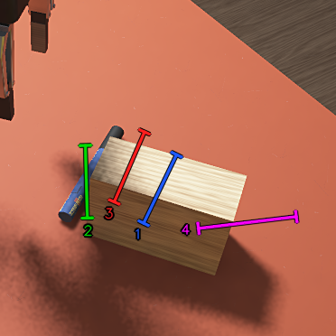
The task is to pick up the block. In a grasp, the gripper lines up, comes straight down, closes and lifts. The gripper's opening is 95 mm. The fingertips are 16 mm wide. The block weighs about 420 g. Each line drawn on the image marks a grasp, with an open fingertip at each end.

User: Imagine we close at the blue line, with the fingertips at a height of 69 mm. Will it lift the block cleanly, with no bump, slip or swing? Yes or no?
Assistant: Yes
